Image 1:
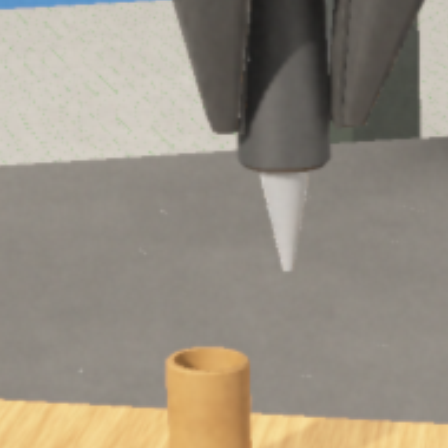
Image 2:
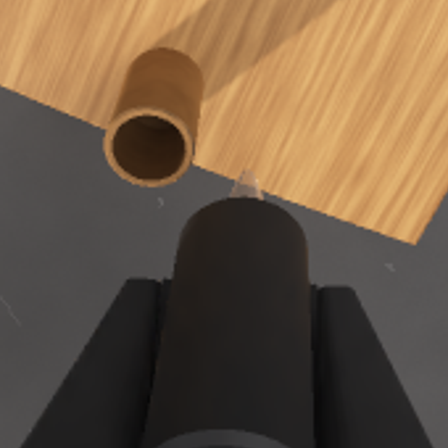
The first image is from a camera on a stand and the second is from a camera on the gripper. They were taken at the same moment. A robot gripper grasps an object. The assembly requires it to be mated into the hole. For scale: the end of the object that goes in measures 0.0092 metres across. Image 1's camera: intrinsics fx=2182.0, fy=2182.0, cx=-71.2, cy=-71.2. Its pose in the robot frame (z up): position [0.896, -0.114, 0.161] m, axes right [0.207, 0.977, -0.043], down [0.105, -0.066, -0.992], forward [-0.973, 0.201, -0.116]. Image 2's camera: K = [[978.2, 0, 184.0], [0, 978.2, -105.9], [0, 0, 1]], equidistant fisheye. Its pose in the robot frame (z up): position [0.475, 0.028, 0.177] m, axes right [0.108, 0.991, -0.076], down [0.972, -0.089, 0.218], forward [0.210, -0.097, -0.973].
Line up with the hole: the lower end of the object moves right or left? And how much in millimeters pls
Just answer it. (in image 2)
Left, 15 mm
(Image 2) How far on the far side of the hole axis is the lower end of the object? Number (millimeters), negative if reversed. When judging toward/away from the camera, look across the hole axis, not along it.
-5
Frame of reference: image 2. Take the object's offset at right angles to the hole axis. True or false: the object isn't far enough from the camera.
True
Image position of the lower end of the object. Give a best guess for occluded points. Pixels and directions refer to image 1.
(288, 269)
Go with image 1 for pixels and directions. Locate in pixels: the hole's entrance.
(207, 359)
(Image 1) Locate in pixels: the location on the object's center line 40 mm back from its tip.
(280, 44)
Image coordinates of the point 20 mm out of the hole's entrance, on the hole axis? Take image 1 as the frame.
(204, 247)
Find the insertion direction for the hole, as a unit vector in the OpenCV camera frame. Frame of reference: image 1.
[0.04, 0.99, 0.12]
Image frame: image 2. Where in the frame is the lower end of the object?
(247, 174)
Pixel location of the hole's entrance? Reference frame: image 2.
(149, 148)
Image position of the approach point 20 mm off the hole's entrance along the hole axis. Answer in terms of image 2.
(133, 213)
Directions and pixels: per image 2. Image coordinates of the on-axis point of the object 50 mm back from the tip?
(230, 416)
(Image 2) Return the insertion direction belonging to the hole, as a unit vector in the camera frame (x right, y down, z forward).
[0.08, -0.22, 0.97]
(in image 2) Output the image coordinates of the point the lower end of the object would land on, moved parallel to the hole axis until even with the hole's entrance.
(249, 131)
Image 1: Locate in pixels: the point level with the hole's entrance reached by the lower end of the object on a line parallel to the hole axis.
(290, 346)
